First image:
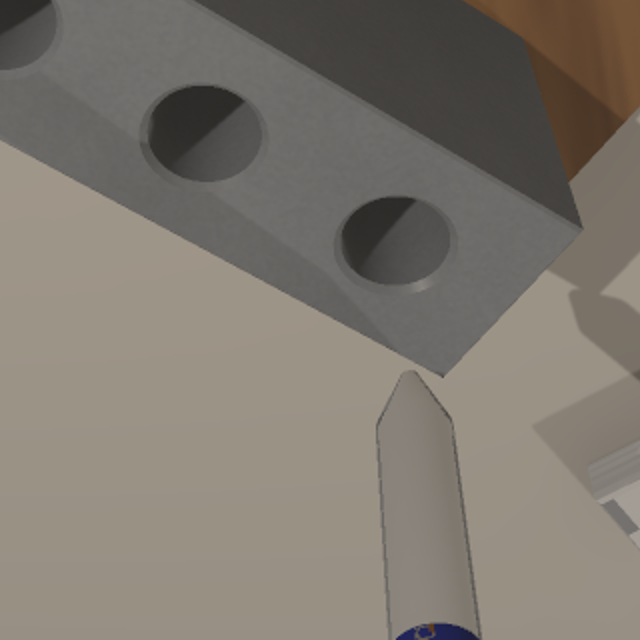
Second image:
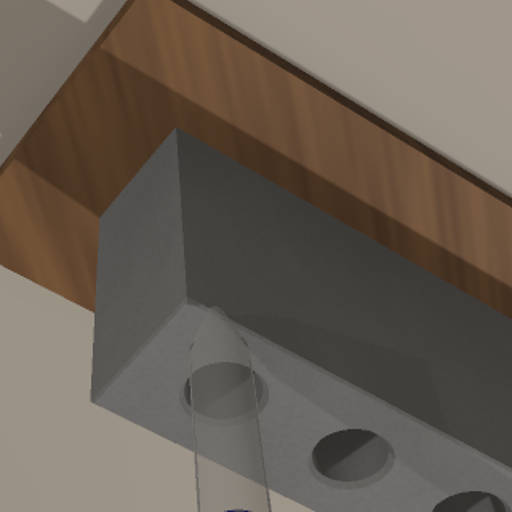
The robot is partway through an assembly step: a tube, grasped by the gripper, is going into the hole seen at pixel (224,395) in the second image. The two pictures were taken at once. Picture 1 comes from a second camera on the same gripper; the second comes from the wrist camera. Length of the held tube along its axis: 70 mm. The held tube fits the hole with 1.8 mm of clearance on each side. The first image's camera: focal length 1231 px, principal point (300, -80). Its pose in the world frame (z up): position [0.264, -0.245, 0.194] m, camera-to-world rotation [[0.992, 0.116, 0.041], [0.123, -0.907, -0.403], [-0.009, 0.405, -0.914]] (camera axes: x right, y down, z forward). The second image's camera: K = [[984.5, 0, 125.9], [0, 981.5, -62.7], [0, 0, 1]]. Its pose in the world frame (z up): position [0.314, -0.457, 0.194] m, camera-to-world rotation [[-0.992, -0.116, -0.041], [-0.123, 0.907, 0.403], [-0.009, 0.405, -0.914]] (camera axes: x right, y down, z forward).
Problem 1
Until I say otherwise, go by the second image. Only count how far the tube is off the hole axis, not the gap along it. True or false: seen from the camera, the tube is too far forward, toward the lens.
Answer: True

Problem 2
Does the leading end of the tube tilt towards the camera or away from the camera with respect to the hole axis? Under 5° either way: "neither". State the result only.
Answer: neither

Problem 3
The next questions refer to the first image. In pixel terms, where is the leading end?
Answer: (409, 377)

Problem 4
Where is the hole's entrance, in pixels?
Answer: (395, 246)

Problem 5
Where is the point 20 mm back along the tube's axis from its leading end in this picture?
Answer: (423, 522)

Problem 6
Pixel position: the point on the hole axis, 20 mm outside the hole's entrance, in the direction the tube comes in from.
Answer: (408, 379)

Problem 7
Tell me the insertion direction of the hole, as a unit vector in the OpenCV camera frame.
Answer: [0.01, -0.40, 0.91]

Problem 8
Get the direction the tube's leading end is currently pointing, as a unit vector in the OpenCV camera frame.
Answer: [0.01, -0.40, 0.91]

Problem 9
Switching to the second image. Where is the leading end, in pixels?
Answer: (215, 312)

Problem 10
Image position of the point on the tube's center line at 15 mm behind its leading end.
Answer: (223, 396)

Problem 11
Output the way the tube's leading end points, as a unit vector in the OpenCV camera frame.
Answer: [0.01, -0.40, 0.91]

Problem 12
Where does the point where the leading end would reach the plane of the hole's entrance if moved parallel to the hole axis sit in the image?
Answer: (214, 306)

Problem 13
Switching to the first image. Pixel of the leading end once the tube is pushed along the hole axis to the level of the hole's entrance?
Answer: (409, 370)
